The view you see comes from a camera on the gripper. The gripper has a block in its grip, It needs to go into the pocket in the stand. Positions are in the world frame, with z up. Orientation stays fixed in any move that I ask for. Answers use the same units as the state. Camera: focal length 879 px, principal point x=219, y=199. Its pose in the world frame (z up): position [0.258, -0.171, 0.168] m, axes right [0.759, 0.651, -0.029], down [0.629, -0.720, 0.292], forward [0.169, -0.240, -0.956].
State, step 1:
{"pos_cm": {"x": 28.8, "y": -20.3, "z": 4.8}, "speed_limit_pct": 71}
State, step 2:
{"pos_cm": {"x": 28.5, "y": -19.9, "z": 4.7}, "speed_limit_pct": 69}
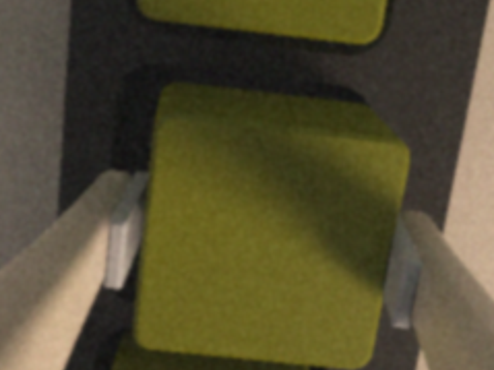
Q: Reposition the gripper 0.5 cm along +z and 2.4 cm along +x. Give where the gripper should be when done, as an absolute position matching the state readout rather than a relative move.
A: {"x": 30.9, "y": -19.9, "z": 5.2}

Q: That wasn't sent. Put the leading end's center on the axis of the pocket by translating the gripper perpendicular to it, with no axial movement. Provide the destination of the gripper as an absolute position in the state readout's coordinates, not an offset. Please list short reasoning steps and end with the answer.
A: Now at {"x": 28.5, "y": -19.9, "z": 4.7}
Move by {"x": -0.2, "y": -0.3, "z": 0.0}
x: 28.5 - 0.2 = 28.3
y: -19.9 - 0.3 = -20.2
z: 4.7 + 0.0 = 4.7
So: {"x": 28.3, "y": -20.2, "z": 4.7}

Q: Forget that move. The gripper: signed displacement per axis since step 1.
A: {"x": -0.3, "y": 0.4, "z": -0.1}
